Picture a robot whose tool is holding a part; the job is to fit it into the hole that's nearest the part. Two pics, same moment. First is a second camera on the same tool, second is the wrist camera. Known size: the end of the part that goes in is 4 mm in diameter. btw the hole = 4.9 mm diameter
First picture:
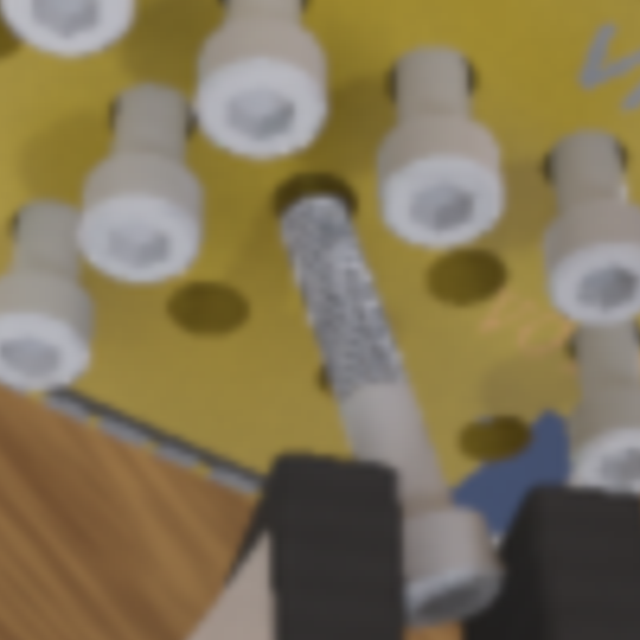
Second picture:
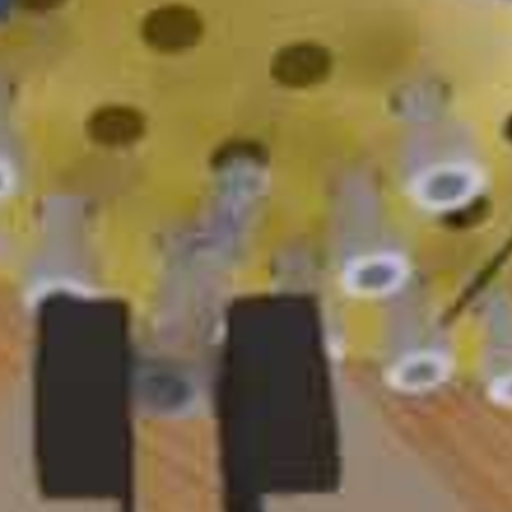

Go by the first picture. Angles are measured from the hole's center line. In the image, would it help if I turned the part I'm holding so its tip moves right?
Yes
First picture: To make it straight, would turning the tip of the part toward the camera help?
No
